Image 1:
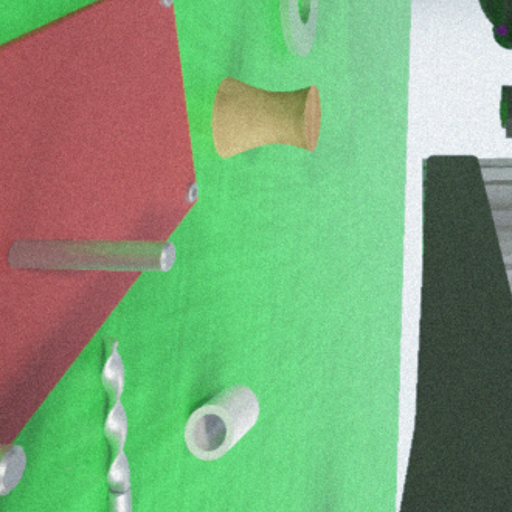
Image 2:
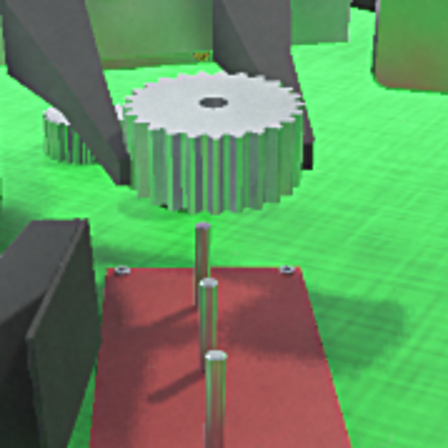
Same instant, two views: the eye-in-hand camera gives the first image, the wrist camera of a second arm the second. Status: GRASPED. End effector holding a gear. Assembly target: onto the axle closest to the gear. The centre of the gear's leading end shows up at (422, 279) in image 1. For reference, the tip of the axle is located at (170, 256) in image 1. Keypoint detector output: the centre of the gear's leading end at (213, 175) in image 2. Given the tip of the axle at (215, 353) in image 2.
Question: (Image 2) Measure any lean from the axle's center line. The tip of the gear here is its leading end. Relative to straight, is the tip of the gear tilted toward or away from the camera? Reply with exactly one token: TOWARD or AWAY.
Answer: AWAY

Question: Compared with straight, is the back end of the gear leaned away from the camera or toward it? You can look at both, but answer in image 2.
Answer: Toward the camera

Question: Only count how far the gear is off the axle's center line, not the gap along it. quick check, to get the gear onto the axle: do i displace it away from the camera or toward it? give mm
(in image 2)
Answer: toward the camera, 3.2 mm

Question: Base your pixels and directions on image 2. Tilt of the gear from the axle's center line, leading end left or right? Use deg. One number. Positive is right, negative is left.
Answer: 1

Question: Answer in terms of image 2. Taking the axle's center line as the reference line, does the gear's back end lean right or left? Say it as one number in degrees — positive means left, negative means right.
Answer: 1
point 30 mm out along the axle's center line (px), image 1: (341, 260)
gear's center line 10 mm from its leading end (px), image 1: (482, 278)
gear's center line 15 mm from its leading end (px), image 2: (213, 113)
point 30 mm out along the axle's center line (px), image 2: (218, 238)
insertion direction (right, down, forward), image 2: [-0.01, 0.89, 0.45]
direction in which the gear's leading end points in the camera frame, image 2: [0.00, 0.85, 0.53]
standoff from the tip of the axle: 44.1 mm
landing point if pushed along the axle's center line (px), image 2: (210, 347)
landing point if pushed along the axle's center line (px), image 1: (162, 273)
